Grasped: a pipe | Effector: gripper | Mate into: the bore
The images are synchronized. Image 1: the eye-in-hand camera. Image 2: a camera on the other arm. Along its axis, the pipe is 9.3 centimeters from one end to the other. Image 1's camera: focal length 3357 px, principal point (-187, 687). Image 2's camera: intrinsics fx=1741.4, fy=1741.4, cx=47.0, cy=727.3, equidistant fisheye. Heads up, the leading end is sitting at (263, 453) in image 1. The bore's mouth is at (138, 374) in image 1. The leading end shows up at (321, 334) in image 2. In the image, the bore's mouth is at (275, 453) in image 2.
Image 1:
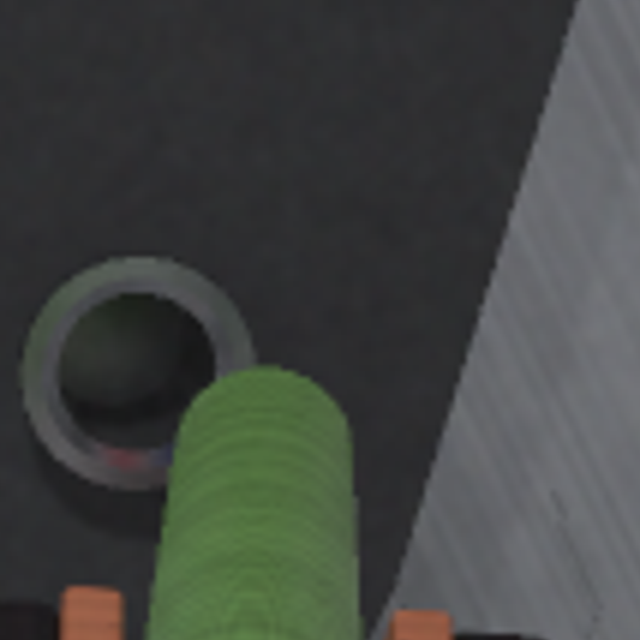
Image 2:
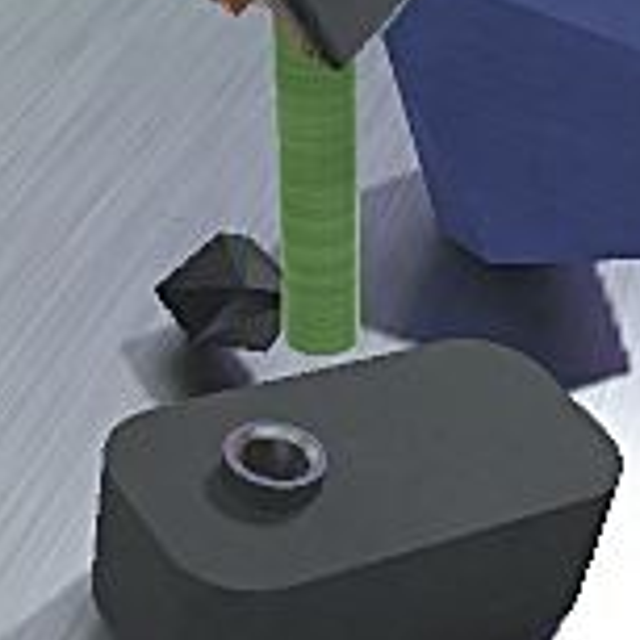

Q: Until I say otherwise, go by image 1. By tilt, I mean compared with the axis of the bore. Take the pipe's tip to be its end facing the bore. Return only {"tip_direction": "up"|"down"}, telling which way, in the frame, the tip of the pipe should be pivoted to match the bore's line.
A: {"tip_direction": "down"}
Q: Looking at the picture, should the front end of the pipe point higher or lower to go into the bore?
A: lower
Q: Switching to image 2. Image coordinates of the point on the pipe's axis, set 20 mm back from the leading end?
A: (318, 201)
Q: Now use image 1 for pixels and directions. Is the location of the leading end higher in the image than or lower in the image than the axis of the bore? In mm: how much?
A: 1.4 mm lower
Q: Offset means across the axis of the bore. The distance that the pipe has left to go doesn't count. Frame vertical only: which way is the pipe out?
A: Toward the bottom
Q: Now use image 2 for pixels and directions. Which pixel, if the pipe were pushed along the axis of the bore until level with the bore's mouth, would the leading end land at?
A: (294, 476)
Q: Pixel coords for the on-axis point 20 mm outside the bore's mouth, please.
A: (295, 337)
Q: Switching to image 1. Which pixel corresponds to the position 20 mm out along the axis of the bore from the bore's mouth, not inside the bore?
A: (165, 419)
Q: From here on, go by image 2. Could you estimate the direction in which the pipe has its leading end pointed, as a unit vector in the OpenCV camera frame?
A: [0.11, 0.68, 0.72]
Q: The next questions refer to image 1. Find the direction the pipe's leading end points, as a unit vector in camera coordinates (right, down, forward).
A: [0.14, -0.31, 0.94]
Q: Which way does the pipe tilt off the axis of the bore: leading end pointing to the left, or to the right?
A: right
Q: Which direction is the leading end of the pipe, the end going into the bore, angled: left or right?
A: right
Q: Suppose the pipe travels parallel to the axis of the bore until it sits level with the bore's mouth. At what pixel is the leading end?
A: (219, 396)
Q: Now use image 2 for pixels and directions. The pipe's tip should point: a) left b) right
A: a
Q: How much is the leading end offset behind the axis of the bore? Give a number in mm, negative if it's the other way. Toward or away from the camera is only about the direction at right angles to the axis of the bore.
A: -4.2
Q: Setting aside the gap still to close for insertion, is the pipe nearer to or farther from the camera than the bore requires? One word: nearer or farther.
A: nearer
